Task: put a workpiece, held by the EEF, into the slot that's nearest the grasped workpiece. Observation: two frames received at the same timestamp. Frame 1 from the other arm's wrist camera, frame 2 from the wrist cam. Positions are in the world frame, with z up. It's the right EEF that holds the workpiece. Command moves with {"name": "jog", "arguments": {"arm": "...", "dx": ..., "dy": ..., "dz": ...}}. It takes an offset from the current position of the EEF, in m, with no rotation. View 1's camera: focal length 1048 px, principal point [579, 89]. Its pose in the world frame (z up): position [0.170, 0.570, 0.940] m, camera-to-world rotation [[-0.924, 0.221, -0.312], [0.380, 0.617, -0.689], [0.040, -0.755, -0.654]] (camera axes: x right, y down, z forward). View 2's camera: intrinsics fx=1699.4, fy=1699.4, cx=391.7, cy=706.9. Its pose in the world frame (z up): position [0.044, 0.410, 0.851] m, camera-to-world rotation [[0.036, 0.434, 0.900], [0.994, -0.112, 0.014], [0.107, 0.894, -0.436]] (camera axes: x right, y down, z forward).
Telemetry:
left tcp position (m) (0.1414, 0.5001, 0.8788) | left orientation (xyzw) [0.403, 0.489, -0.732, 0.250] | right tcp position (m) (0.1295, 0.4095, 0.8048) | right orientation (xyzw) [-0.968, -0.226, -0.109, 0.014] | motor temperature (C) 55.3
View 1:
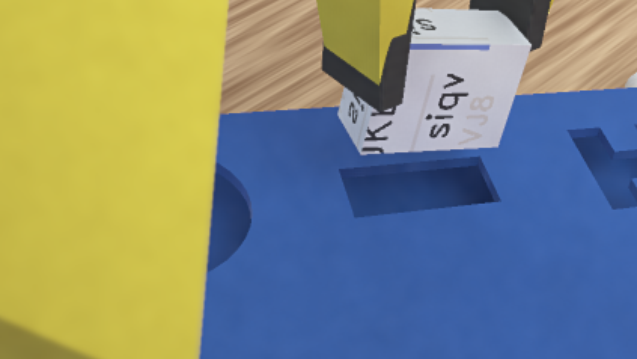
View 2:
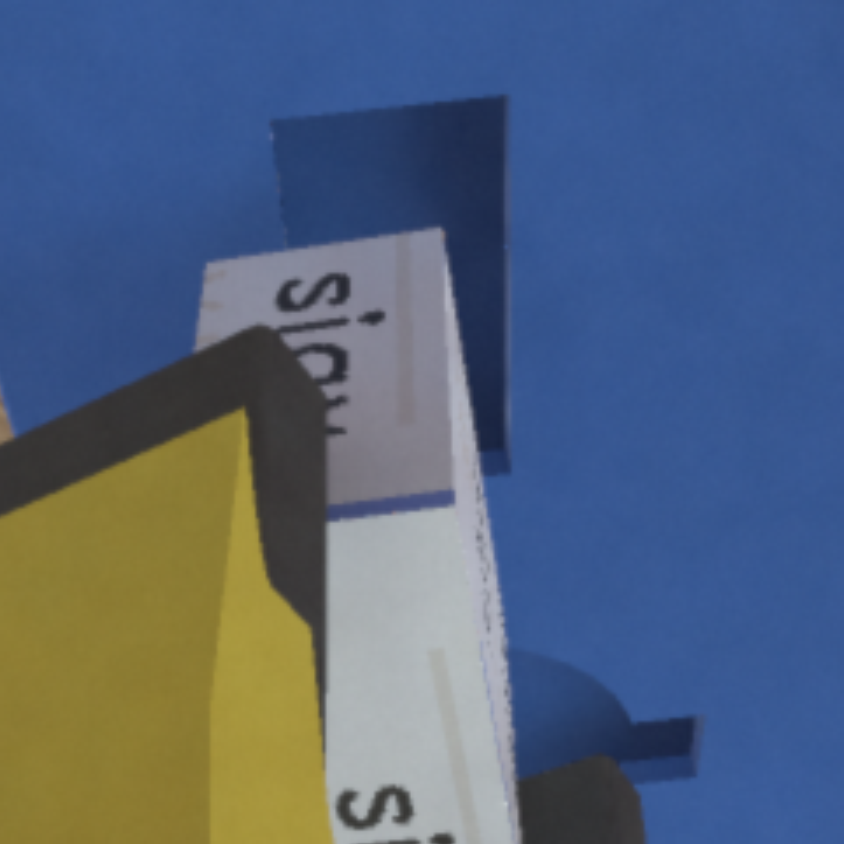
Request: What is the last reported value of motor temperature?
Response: 55.3 C
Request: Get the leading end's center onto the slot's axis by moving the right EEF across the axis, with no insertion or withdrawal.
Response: {"name": "jog", "arguments": {"arm": "right", "dx": -0.0011, "dy": 0.0036, "dz": -0.0002}}
